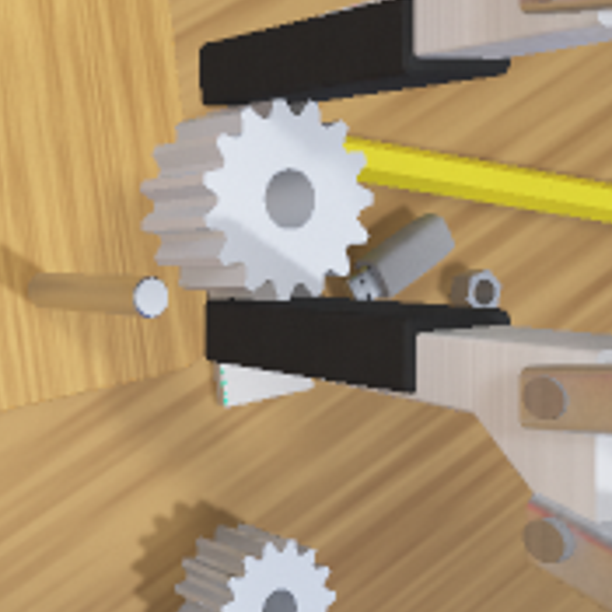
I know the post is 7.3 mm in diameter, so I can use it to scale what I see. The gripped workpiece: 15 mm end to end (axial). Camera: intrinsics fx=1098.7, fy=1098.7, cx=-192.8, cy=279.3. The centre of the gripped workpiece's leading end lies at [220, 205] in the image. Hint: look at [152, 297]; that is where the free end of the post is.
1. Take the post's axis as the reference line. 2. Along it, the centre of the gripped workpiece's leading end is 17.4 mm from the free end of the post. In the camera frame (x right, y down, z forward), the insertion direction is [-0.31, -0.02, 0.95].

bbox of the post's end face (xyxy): [136, 278, 167, 315]
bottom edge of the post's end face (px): [152, 315]
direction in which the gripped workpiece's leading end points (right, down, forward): [-0.29, -0.01, 0.96]
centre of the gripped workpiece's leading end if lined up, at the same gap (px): [219, 301]
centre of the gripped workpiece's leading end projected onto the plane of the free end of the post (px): [153, 209]

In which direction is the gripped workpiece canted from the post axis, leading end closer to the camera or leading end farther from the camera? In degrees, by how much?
farther, 1 degree

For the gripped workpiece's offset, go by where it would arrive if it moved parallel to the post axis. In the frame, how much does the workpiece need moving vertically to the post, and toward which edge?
15 mm, toward the bottom edge
